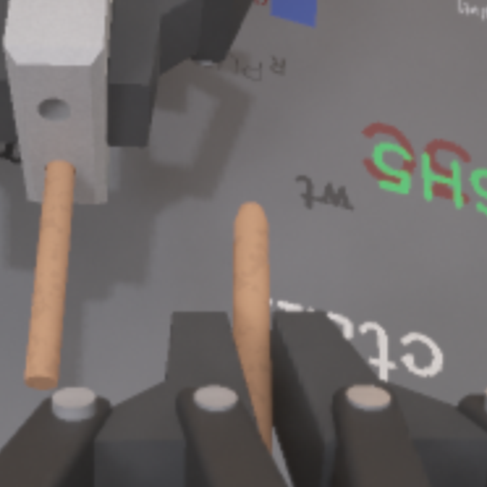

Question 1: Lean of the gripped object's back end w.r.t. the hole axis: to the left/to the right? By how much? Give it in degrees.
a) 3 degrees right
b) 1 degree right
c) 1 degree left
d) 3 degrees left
d
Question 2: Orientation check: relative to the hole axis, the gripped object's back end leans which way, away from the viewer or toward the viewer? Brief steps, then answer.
If it were straight, the gripped object would be seen about 55° from end-on
It's seen about 48° from end-on
Its back end leans 55 - 48 = 7° toward the viewer, so its leading end points away from the viewer
=> toward
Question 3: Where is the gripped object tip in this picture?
(250, 210)
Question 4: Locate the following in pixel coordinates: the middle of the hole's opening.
(54, 110)
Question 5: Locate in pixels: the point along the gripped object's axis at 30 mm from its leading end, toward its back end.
(251, 367)
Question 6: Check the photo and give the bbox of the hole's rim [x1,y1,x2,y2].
[37, 98, 71, 121]
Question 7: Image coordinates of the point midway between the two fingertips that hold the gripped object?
(246, 359)
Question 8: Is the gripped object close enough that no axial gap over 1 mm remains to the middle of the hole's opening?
no
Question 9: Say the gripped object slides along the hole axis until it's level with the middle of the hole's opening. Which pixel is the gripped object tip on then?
(246, 122)
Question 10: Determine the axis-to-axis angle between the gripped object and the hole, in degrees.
6 degrees
